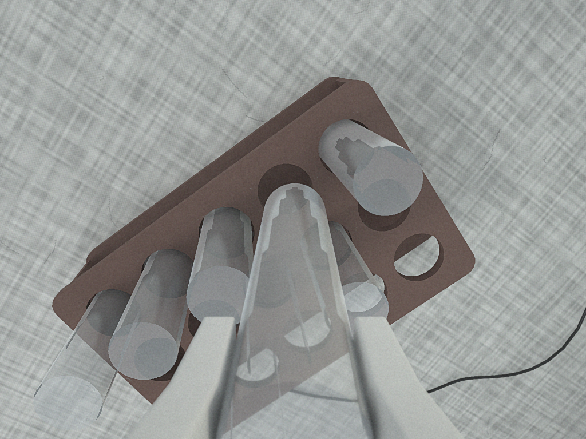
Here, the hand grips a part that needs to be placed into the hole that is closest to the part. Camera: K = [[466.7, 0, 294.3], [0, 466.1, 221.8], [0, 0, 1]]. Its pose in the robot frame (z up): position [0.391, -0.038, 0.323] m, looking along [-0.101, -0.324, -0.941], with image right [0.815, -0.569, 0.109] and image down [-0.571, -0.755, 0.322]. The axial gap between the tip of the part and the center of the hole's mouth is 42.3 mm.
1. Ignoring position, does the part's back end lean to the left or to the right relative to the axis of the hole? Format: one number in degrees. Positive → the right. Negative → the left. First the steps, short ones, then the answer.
Leading end at (294, 212)
50 mm back along its center line: (294, 259)
If it were straight, that would be at (311, 259)
The difference has a component of 16.1 px to the left
At about 3.12 px/mm, that's 16.1 / 3.12 = 5.2 mm
Its back end leans asin(5.2 / 50) = 6° that way, so its leading end points to the right
So: -6
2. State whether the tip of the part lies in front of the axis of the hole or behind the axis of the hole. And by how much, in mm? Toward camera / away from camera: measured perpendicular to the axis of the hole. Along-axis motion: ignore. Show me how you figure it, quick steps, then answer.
Leading end at (294, 212), hole at (285, 191)
Gap along the axis ≈ 42.3 mm
Pushed straight in, it lands at (285, 187)
Its miss has a component of 3.9 px toward the viewer
Scale that way ≈ 1.9 px/mm
Offset = 3.9 / 1.9 = 2.1 mm
So: 2.1 mm in front
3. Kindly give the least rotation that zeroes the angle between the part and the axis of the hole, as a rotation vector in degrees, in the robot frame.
[4, 5, 0]
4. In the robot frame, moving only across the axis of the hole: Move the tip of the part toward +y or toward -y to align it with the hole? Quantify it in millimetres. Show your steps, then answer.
Move to the right ≈ -0.7 mm, along [0.96, -0.28, 0.00]
Move away from the viewer ≈ 2.1 mm, along [-0.28, -0.96, 0.00]
y: -0.7 × -0.28 + 2.1 × -0.96 = -1.8 mm
So: 1.8 mm -y
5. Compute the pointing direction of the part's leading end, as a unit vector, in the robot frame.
[0.09, -0.06, -0.99]
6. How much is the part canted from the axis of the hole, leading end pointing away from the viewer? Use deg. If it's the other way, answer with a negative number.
2
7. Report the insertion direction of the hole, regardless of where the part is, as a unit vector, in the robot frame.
[0.00, 0.00, -1.00]
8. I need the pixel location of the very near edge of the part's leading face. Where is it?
(285, 187)
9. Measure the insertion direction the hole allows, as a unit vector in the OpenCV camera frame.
[-0.11, -0.32, 0.94]
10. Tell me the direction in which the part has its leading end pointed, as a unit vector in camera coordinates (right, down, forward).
[0.00, -0.32, 0.95]
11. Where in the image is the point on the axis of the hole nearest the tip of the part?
(294, 217)
